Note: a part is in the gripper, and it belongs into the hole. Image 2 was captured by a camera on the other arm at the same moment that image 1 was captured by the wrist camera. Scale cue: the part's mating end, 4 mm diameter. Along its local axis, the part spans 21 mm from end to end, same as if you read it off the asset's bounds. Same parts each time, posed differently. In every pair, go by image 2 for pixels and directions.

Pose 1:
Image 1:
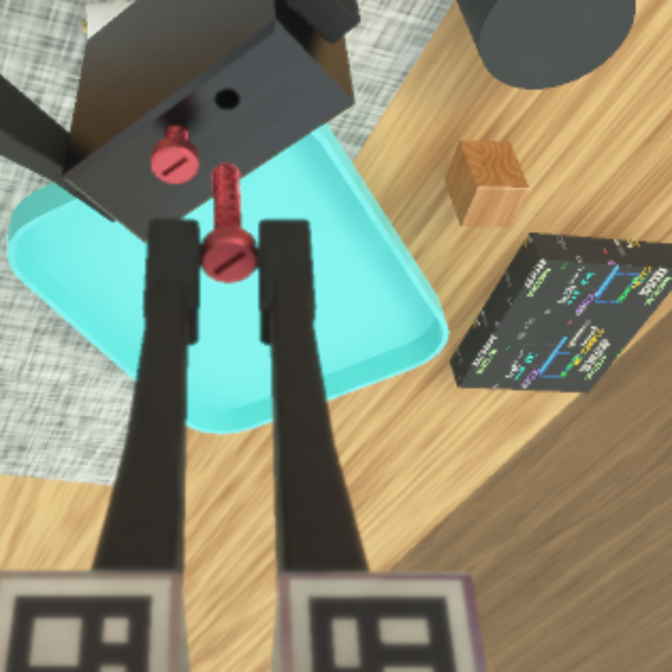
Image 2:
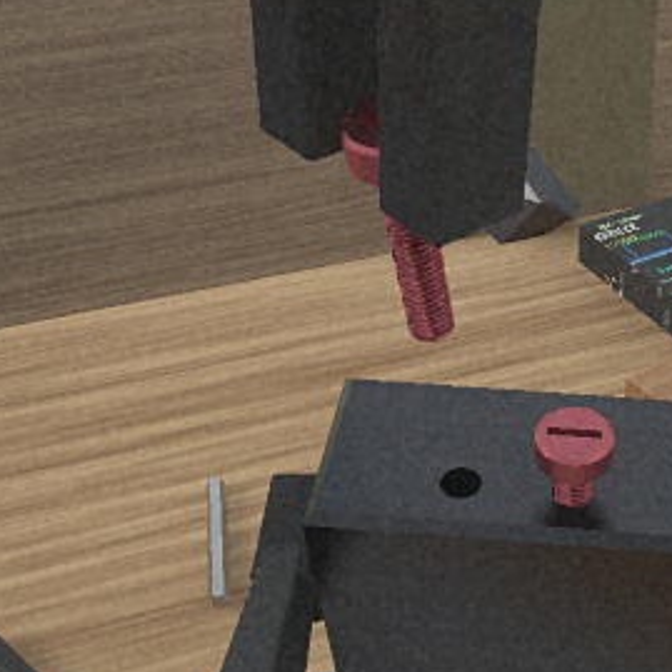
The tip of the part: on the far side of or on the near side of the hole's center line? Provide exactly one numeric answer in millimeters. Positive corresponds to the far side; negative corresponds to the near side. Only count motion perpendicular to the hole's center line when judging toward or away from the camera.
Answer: -1.4
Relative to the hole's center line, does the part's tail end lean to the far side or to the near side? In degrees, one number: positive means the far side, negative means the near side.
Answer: -2
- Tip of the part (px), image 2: (431, 327)
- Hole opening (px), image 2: (460, 483)
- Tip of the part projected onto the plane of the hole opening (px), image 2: (446, 494)
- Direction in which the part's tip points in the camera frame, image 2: [0.06, 0.63, 0.78]

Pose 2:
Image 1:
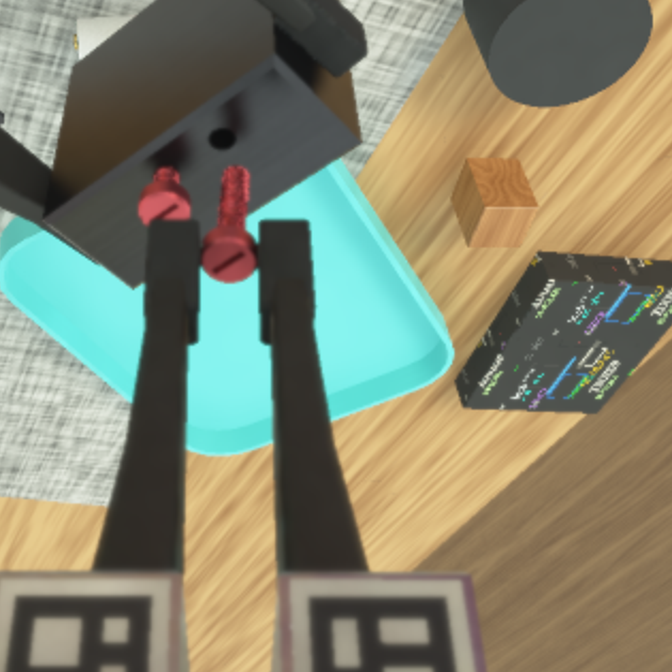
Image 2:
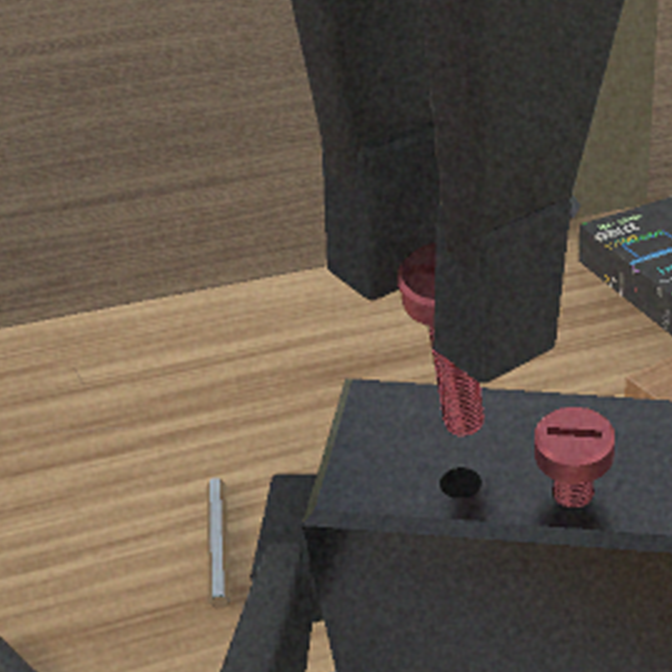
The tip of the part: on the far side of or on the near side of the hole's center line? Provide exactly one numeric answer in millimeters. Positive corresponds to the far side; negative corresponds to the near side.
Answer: 3.2
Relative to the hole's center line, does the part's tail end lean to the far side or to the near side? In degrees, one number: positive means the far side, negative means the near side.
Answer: -6
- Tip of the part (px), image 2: (464, 421)
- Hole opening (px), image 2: (460, 483)
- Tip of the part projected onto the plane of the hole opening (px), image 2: (466, 459)
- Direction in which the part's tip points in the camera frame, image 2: [0.02, 0.57, 0.82]

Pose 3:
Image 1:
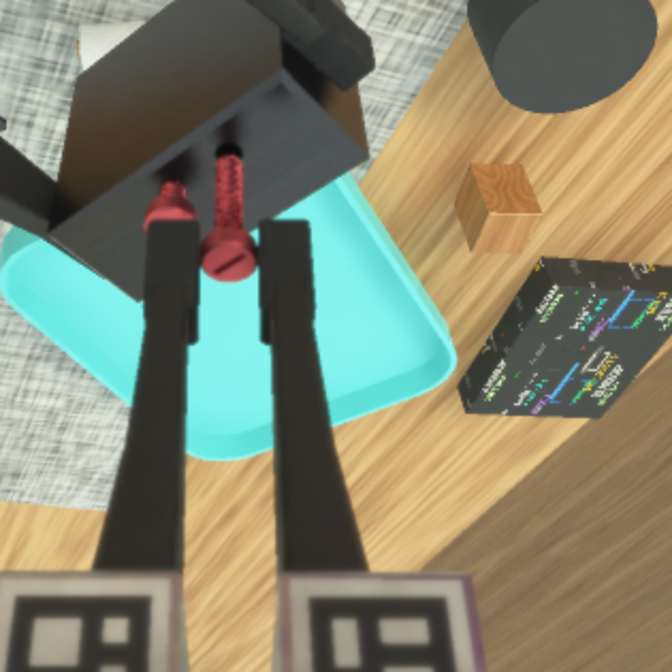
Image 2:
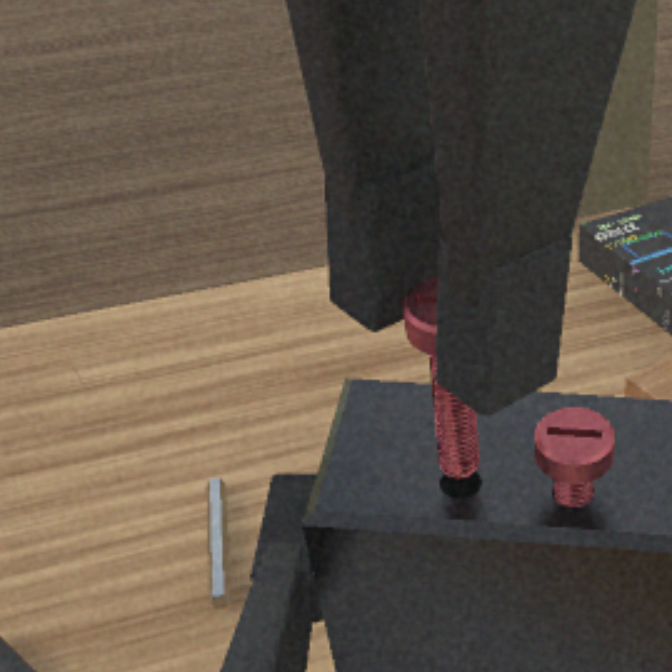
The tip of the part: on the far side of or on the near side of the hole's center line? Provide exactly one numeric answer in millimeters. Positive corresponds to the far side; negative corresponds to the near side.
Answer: 0.0
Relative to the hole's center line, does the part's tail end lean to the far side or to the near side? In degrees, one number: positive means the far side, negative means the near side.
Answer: 0
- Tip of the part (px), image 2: (459, 464)
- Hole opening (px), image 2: (460, 483)
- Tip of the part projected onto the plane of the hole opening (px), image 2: (460, 483)
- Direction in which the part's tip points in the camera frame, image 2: [-0.02, 0.66, 0.75]

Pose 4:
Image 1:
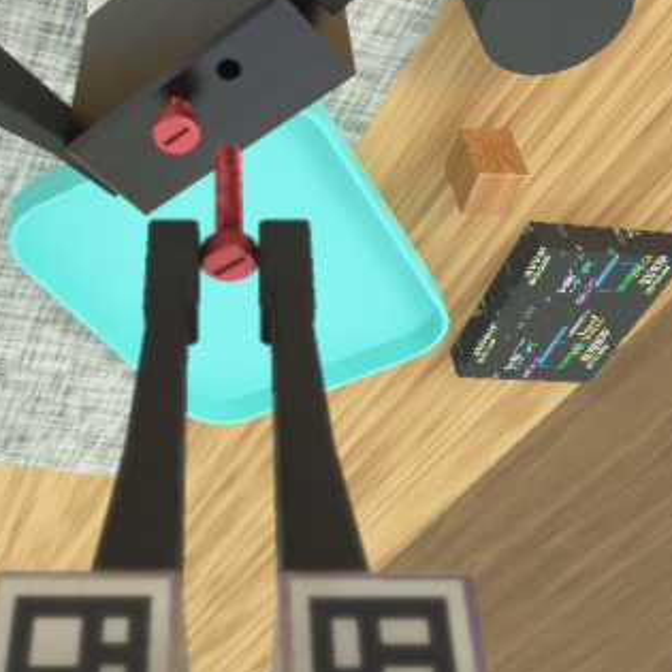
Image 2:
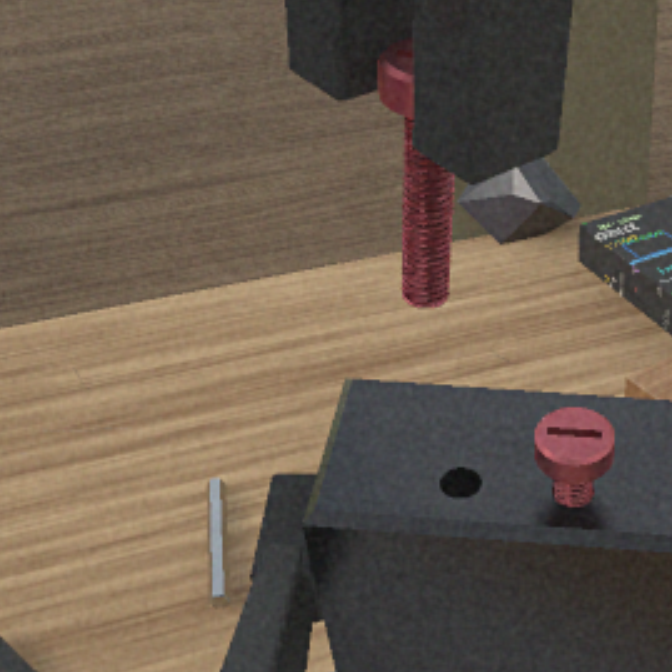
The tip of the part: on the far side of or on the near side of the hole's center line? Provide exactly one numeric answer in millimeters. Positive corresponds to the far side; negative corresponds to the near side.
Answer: -1.5
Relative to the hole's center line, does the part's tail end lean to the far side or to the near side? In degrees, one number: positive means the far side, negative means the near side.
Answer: 5
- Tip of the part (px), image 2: (425, 296)
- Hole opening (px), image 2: (460, 483)
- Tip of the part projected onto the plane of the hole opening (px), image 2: (443, 495)
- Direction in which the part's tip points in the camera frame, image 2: [-0.11, 0.72, 0.68]
